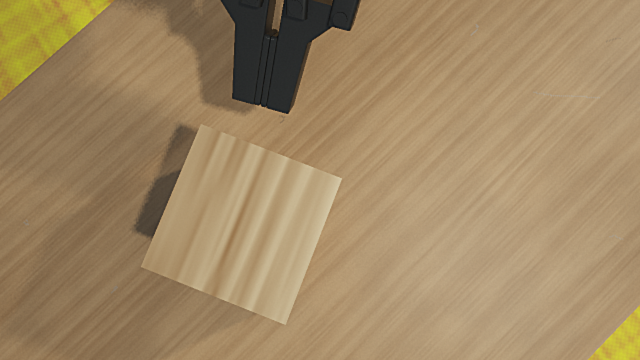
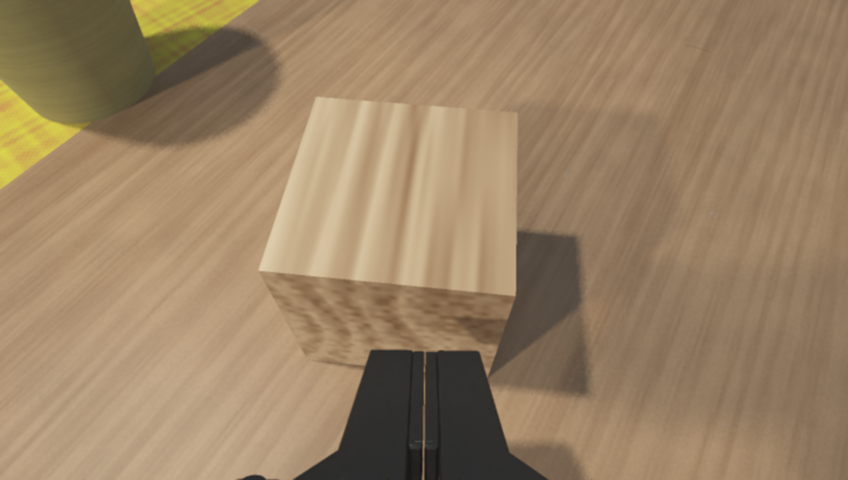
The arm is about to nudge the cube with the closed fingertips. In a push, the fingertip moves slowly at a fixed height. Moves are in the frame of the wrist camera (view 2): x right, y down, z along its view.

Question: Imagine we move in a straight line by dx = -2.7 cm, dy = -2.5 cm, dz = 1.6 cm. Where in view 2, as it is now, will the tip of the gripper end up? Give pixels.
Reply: (311, 250)

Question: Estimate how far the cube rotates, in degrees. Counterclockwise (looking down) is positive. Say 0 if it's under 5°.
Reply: -20
